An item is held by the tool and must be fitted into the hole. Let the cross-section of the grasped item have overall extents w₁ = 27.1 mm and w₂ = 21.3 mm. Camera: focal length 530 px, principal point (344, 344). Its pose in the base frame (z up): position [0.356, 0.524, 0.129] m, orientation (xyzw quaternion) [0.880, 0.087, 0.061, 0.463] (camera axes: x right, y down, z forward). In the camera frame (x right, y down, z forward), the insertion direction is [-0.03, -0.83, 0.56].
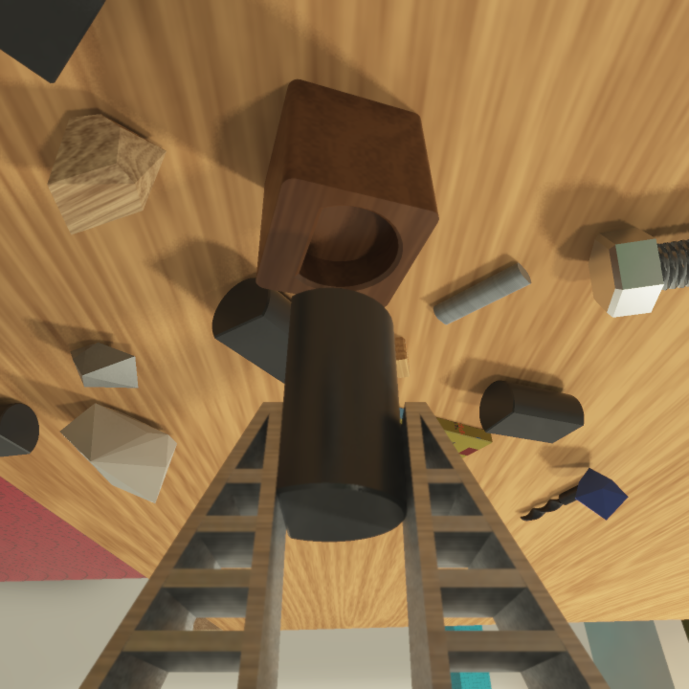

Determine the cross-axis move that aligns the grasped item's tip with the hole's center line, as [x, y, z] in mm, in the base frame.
[2.8, 0.2, 0.0]

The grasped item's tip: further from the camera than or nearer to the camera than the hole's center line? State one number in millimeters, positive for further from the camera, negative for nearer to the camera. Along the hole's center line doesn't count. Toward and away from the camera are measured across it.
-0.4

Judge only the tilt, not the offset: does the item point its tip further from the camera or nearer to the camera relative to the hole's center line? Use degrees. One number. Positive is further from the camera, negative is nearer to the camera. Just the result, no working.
+3

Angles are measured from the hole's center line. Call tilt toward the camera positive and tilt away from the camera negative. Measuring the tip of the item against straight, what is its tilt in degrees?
-3°

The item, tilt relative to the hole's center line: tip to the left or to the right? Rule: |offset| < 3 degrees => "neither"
neither

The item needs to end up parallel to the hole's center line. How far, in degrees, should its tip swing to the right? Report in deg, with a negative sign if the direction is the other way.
-1

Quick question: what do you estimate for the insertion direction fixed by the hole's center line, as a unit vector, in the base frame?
[0.00, 0.00, -1.00]

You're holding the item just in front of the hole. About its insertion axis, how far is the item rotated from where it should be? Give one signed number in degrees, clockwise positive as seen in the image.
-18°

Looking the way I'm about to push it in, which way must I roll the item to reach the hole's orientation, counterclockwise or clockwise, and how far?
Clockwise, 18°.

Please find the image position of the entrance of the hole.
(341, 252)

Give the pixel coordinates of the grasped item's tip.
(331, 328)

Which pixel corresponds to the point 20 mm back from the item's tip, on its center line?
(329, 408)

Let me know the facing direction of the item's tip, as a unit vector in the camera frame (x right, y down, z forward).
[0.00, -0.79, 0.61]

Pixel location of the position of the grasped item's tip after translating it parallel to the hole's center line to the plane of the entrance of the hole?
(330, 251)

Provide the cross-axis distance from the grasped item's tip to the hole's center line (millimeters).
2.9
